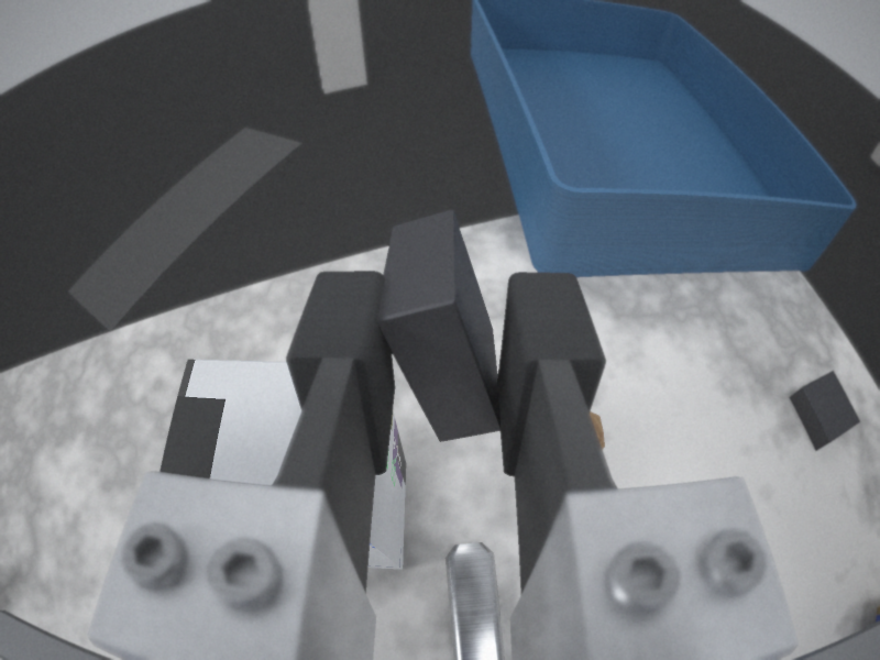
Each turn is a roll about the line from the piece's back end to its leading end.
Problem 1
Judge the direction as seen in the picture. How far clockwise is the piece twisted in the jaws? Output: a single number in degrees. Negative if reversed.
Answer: -18
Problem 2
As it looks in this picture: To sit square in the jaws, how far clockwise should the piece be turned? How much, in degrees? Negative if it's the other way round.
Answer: +18
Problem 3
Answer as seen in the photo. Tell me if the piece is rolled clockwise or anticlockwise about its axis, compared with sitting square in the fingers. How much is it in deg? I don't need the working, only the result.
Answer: Anticlockwise, 18 degrees
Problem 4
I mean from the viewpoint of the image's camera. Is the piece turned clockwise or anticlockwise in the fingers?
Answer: Anticlockwise
